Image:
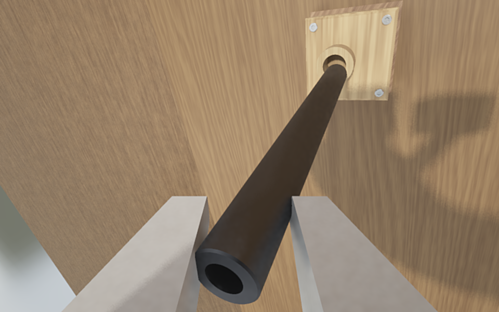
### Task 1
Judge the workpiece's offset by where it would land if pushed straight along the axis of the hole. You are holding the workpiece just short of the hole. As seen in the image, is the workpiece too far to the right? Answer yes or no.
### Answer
Yes

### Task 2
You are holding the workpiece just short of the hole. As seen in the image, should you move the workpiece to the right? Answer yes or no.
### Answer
No
